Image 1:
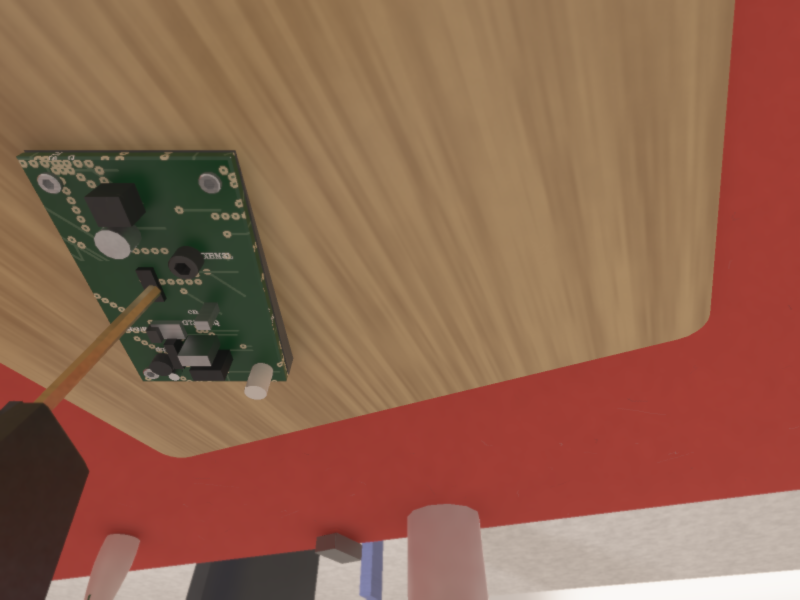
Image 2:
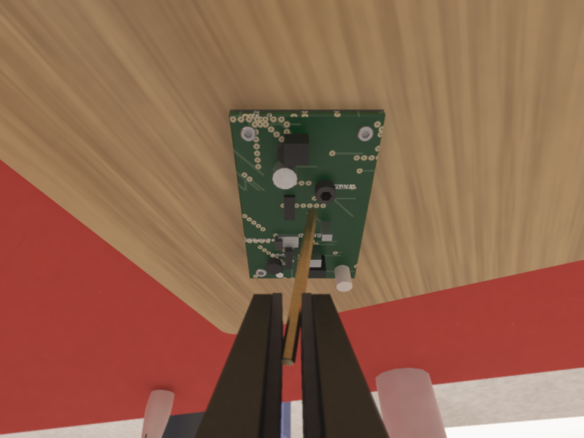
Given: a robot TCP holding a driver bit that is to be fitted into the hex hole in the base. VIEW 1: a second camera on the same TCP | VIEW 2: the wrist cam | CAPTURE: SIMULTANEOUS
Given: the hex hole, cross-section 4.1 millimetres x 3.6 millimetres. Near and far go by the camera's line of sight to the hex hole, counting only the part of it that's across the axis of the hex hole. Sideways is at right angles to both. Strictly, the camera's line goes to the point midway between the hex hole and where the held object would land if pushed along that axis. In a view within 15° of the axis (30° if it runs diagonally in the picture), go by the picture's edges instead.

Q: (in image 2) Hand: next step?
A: Swing the driver bit's back end 9° right, pivoting on its tip. Move the driver bit 5 mm right and 1 mm toward the camera. Then slide it straight in.
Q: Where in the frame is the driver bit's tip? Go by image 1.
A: (154, 289)
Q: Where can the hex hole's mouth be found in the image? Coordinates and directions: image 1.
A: (182, 268)
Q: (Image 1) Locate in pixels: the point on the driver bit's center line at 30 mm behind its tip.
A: (59, 389)
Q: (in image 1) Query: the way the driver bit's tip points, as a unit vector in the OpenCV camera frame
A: [0.15, -0.62, 0.77]
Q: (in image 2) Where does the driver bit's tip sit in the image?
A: (312, 211)
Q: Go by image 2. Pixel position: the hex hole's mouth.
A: (326, 196)
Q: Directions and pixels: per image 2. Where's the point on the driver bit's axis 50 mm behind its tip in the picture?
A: (287, 362)
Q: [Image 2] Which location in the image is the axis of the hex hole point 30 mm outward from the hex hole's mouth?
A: (335, 262)
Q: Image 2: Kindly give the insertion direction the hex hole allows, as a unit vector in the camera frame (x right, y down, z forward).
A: [0.00, -0.63, 0.78]
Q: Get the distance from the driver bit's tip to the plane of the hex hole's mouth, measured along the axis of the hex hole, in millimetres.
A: 6 mm
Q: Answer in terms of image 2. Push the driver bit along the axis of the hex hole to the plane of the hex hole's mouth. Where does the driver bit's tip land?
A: (311, 200)
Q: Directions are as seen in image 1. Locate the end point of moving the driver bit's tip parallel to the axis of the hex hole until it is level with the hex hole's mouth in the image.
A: (165, 274)
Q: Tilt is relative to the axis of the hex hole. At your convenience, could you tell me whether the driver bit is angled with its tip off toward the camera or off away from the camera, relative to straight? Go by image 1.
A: Toward
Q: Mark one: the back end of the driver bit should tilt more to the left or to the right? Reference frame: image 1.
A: right
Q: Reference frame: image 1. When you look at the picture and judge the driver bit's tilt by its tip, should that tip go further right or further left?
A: The tip should go further left.
